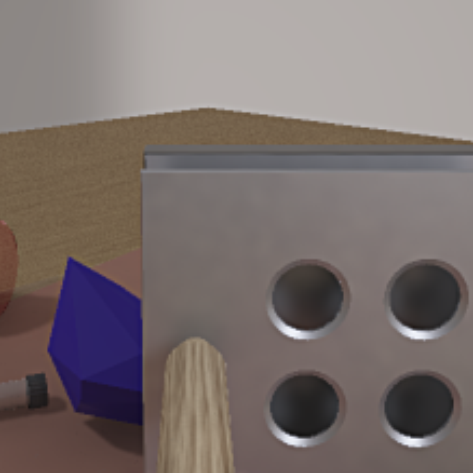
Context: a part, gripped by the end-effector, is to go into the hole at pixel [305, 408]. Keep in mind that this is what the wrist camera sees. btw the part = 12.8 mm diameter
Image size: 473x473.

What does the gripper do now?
Move the part 22.3 mm right and 16.7 mm away from the camera. Then push it straight in.
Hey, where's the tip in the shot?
(195, 353)
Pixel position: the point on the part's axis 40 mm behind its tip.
(195, 458)
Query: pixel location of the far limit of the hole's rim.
(309, 440)
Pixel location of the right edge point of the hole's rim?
(339, 403)
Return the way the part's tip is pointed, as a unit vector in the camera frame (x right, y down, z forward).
[0.00, -0.18, 0.98]
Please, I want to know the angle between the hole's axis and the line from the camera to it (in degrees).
30°
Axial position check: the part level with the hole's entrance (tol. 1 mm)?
Yes
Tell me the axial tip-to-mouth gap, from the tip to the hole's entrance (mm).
0.2 mm
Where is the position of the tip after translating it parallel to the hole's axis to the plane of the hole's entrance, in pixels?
(195, 353)
